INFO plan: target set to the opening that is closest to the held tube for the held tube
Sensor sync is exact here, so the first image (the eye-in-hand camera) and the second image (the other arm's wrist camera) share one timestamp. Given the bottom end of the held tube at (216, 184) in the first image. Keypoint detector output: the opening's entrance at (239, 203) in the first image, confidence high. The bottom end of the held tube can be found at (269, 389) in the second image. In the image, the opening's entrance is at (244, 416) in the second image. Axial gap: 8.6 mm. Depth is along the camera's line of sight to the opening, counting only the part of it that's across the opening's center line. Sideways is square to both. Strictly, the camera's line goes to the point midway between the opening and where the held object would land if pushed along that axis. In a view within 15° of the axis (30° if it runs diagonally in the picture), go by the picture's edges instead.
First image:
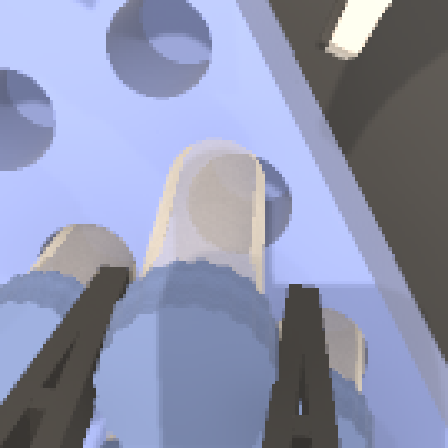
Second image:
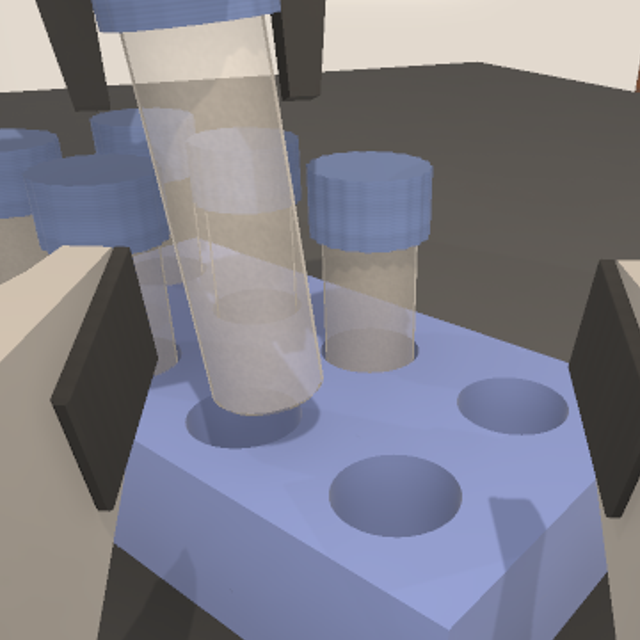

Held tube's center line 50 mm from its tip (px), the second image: (203, 73)
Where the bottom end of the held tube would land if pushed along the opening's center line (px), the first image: (223, 169)

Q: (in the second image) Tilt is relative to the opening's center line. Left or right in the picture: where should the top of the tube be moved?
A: Right

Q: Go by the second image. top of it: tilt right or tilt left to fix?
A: right
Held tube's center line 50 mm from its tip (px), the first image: (197, 314)
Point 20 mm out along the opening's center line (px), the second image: (233, 316)

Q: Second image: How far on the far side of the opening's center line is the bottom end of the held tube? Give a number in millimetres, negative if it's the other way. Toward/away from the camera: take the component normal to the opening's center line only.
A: -6.1
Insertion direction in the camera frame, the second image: [-0.01, 0.85, 0.53]
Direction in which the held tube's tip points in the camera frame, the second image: [0.10, 0.85, 0.52]
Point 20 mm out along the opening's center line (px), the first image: (225, 242)
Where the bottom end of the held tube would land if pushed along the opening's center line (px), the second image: (272, 431)
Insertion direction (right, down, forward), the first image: [0.08, -0.20, 0.98]

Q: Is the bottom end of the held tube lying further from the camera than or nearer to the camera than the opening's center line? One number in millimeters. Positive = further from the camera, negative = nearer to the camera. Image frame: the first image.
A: -5.2
